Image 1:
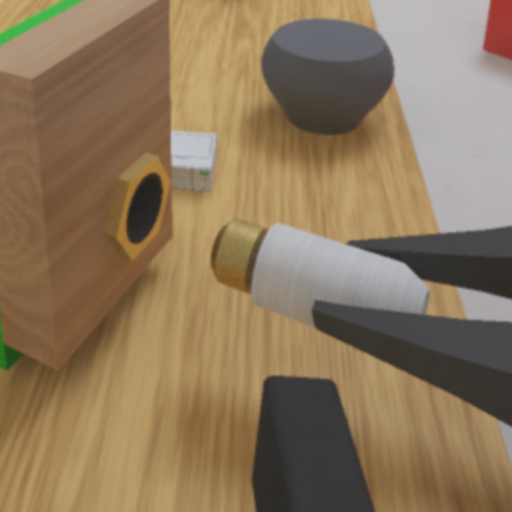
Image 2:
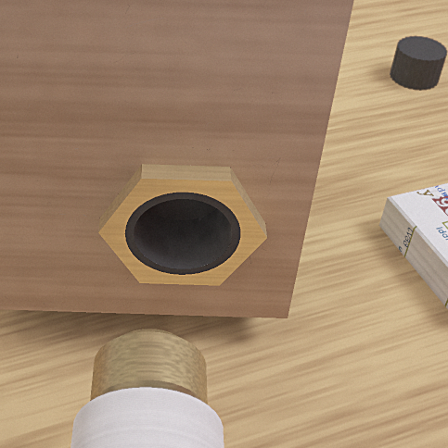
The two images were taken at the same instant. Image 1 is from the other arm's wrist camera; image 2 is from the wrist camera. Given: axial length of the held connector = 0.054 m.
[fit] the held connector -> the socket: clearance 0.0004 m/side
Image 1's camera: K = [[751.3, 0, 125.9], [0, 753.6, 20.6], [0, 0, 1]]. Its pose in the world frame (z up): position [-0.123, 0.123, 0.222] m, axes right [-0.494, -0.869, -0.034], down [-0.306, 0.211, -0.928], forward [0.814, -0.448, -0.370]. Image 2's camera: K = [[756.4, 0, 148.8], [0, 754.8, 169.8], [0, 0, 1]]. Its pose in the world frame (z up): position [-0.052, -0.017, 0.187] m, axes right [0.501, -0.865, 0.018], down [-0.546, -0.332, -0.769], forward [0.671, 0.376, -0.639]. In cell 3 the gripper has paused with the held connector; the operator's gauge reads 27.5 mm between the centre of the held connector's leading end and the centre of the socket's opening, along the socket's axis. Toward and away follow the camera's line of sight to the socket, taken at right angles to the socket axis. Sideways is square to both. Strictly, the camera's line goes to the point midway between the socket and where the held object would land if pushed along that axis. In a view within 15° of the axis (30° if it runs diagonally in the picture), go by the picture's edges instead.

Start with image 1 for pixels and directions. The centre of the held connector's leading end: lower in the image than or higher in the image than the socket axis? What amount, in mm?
Lower, 3.6 mm
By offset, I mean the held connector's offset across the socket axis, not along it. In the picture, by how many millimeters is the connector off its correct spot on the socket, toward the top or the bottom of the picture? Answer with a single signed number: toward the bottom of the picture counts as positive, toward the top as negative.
+3.6 mm
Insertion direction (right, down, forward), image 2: [0.03, -0.64, 0.77]
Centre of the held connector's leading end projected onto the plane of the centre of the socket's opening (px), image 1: x=135, y=217
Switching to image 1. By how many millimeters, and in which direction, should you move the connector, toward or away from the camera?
4.2 mm away from the camera
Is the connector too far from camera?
No
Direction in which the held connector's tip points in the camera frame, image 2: [0.03, -0.64, 0.77]
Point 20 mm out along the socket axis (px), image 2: x=183, y=318
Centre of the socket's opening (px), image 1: x=145, y=208
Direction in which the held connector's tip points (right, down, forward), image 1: [-0.85, -0.17, 0.50]
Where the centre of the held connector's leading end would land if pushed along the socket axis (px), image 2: x=153, y=234
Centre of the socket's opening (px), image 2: x=182, y=235
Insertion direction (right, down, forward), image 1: [-0.85, -0.17, 0.50]
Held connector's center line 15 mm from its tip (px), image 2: x=147, y=437
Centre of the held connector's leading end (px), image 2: x=150, y=353
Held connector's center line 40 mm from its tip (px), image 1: x=365, y=298
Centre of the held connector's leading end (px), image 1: x=220, y=247
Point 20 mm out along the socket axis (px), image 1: x=204, y=228
